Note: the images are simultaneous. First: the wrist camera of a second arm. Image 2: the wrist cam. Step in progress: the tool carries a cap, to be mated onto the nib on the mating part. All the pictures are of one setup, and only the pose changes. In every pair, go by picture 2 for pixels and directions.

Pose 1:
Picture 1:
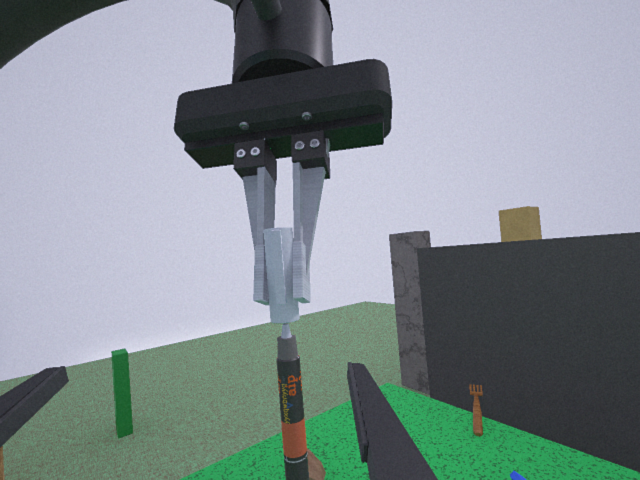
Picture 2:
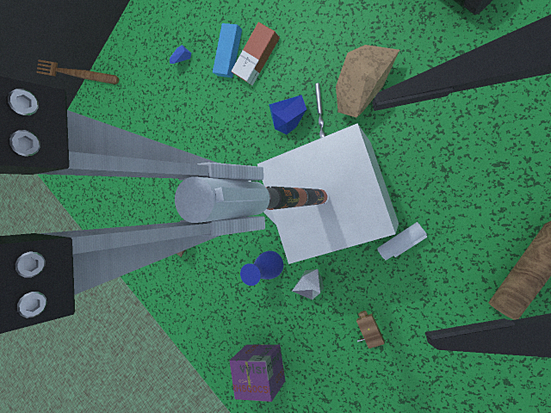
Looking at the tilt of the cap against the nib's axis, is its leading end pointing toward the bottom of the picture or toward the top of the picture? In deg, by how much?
0°
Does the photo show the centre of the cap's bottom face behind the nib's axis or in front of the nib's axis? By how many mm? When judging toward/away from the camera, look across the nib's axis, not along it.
0.0 mm

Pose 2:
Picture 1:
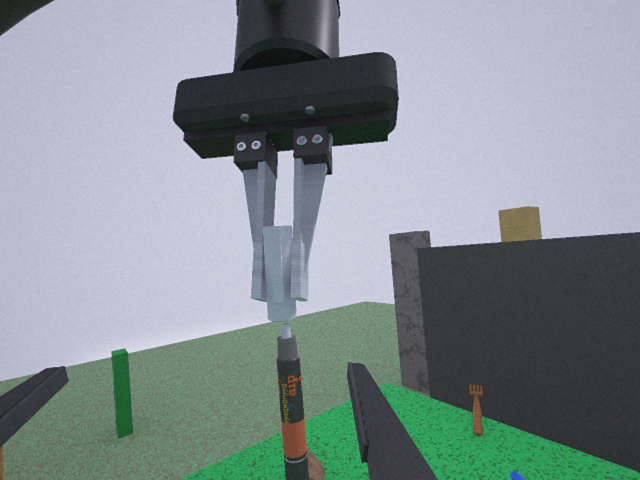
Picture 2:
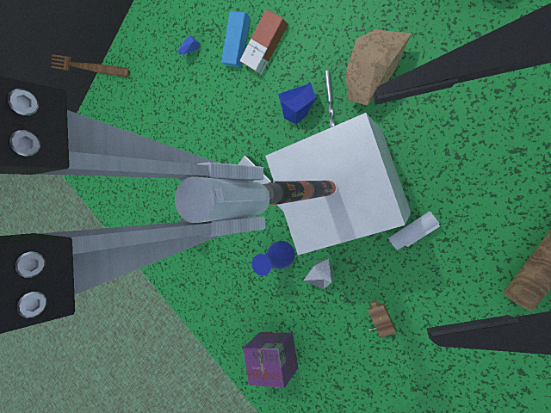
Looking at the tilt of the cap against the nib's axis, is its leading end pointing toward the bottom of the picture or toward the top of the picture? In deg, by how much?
down, 2°
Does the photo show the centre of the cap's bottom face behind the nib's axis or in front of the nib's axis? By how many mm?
behind, 0.5 mm

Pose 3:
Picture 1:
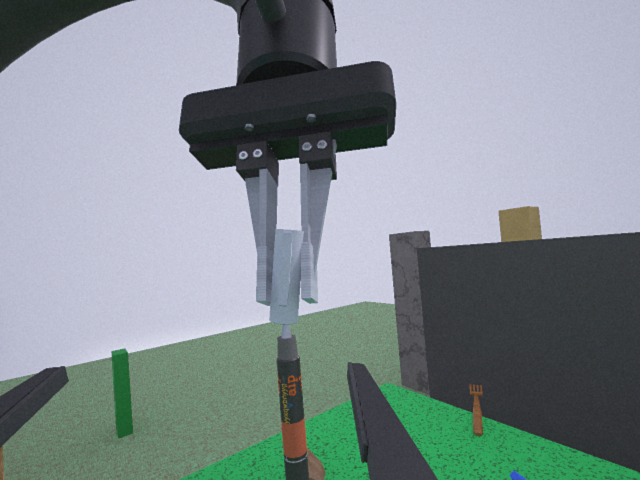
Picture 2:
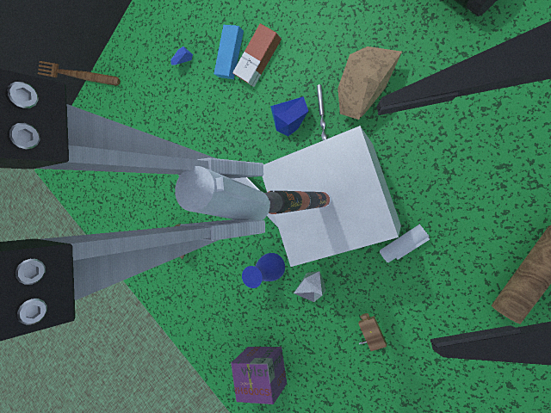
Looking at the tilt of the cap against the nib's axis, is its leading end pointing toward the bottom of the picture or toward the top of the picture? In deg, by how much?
down, 9°
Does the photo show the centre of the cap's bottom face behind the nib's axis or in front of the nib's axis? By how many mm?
behind, 1.7 mm

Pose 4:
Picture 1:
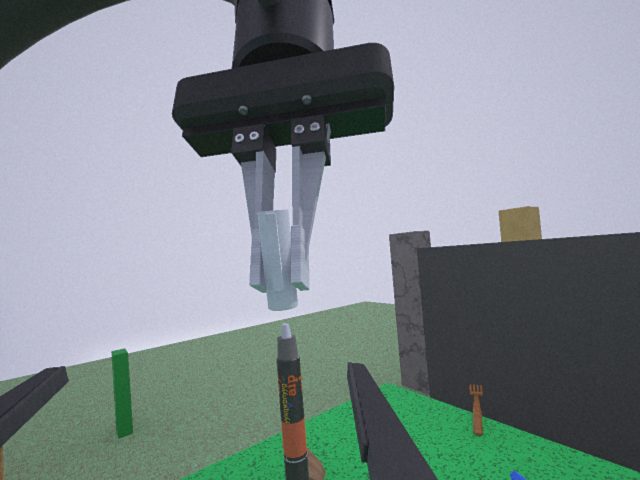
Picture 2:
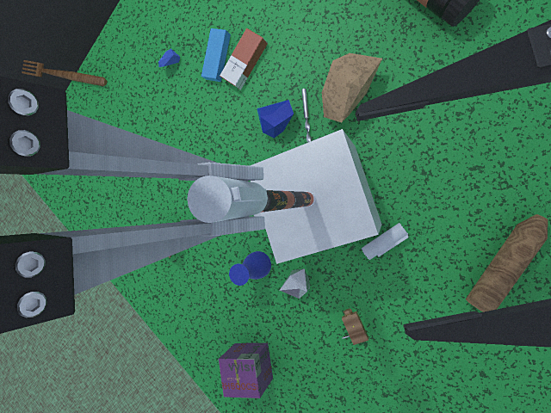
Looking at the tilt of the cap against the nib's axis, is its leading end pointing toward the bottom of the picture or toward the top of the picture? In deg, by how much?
0°
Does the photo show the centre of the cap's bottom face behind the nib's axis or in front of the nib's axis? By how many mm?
in front, 5.9 mm
